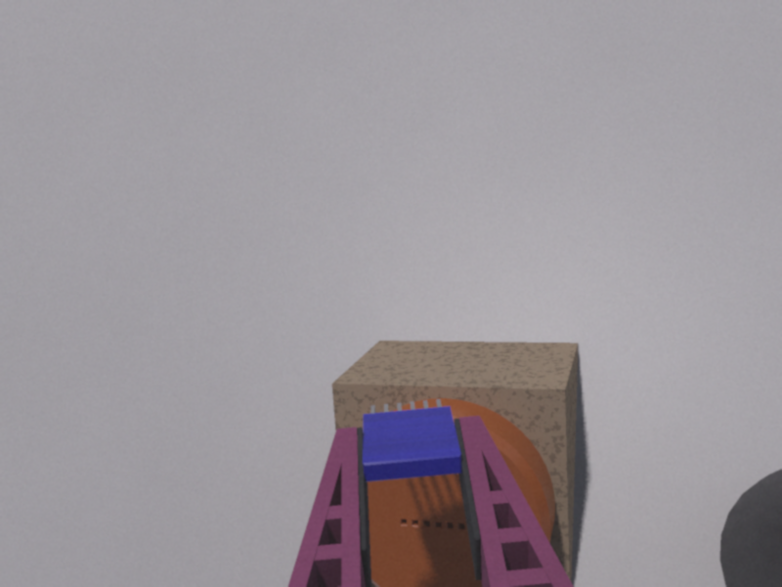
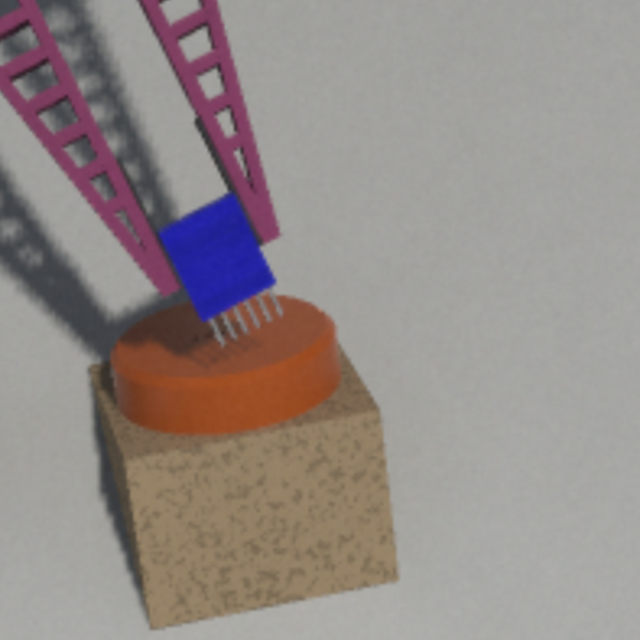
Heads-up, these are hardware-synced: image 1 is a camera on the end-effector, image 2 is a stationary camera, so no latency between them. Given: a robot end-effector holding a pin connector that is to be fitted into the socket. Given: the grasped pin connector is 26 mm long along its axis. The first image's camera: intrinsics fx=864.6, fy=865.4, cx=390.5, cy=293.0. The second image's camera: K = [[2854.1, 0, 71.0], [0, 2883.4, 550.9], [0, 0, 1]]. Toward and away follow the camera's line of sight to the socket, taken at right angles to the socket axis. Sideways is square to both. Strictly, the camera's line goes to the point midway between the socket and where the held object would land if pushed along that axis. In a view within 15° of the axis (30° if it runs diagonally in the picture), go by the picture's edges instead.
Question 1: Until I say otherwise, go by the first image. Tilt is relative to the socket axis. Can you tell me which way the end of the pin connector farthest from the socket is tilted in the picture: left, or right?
Right
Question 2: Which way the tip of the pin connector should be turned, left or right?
It should be turned to the right.
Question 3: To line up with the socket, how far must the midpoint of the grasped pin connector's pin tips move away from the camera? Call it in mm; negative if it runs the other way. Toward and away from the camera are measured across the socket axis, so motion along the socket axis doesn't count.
25.9
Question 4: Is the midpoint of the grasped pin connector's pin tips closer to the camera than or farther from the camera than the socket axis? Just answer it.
closer
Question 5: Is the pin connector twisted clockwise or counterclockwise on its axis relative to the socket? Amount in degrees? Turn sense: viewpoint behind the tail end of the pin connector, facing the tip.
1° counterclockwise
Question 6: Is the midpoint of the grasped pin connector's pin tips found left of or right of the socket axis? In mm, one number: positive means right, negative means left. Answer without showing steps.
-17.3
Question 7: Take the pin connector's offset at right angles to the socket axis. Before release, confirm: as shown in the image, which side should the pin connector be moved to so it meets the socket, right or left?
Right
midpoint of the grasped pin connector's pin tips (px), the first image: (405, 404)
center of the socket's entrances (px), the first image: (432, 524)
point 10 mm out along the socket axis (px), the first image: (421, 547)
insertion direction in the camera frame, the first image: [0.27, -0.21, 0.94]
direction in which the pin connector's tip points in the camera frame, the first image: [-0.03, -0.29, 0.96]
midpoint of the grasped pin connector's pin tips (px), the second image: (252, 329)
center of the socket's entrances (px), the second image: (227, 331)
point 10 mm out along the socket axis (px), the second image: (220, 286)
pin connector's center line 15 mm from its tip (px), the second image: (219, 262)
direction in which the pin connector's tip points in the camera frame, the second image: [0.44, 0.83, 0.34]
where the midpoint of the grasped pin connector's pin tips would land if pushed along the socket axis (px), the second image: (259, 386)
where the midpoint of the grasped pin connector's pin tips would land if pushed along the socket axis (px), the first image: (420, 385)
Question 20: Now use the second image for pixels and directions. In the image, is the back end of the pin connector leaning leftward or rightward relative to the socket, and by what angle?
Leftward, 18°
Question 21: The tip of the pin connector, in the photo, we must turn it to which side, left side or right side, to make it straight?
left
